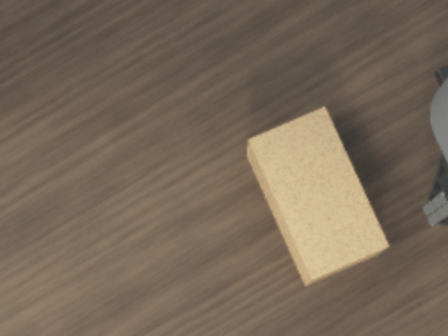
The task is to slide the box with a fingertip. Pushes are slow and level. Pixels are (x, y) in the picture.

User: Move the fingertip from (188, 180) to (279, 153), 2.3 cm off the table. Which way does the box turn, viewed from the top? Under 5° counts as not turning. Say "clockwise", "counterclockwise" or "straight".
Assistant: clockwise
